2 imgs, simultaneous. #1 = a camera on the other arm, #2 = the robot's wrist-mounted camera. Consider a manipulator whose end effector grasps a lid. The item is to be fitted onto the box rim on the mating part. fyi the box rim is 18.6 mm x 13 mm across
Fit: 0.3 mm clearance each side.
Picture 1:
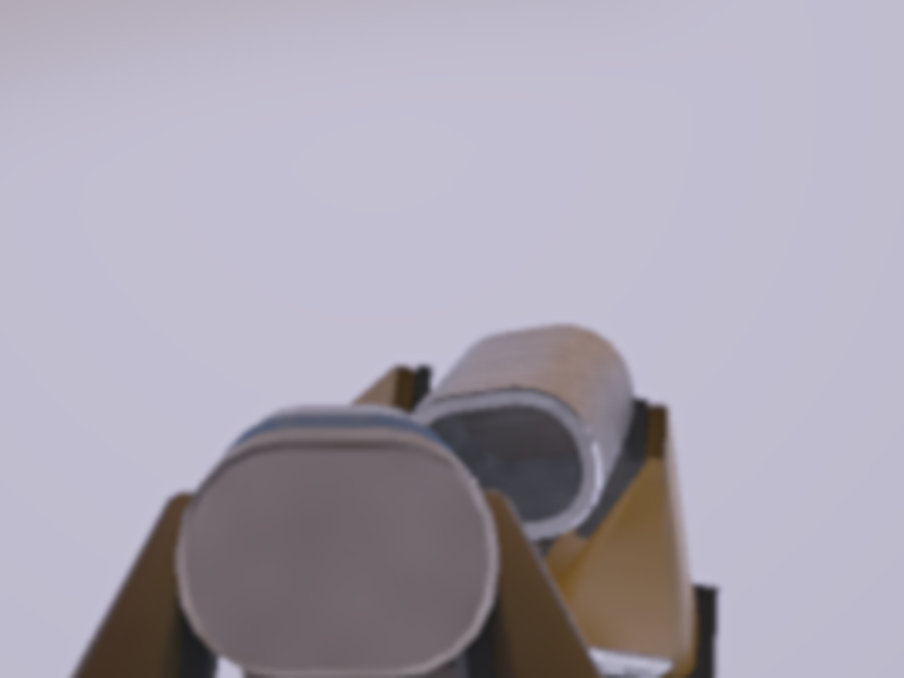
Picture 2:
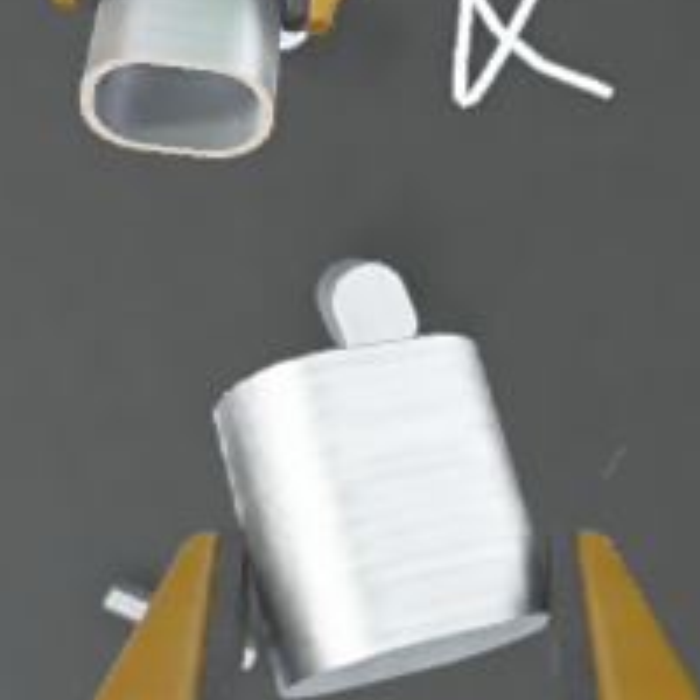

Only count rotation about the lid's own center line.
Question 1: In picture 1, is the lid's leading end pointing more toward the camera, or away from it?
Toward

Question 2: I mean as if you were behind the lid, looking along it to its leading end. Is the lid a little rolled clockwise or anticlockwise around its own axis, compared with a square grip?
Clockwise

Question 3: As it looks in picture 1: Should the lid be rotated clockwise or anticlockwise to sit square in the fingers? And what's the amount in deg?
Clockwise, 23 deg
